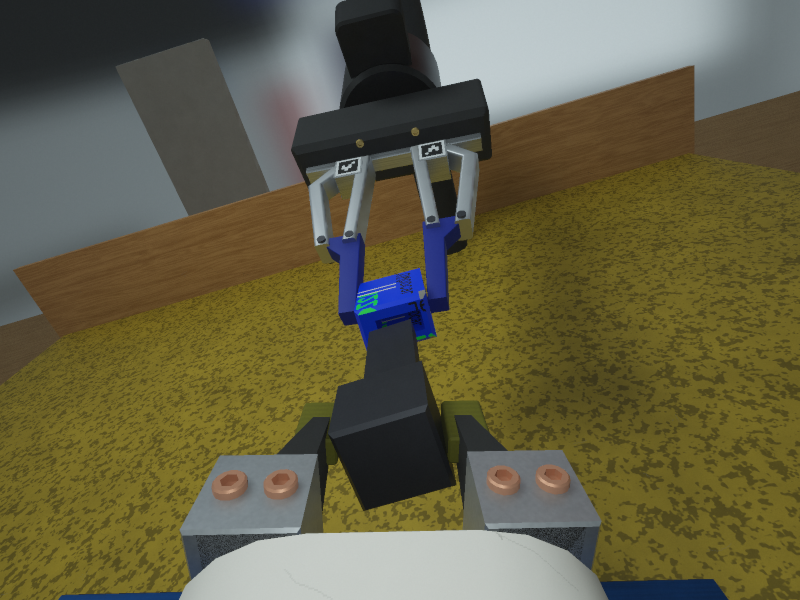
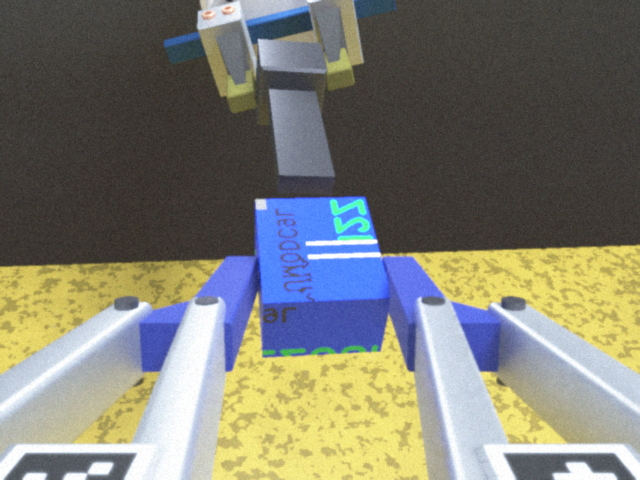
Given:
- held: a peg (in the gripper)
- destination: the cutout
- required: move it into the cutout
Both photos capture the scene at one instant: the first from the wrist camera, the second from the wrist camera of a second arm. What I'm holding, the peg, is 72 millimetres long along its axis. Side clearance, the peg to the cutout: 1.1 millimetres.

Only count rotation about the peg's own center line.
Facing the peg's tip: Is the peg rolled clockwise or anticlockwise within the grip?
clockwise
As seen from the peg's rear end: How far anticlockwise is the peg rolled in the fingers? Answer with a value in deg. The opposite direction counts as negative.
18
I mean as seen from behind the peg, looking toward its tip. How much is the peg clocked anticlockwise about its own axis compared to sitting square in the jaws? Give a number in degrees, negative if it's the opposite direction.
18
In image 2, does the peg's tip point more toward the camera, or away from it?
toward
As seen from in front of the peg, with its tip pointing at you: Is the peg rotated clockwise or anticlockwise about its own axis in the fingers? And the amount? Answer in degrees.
clockwise, 18°
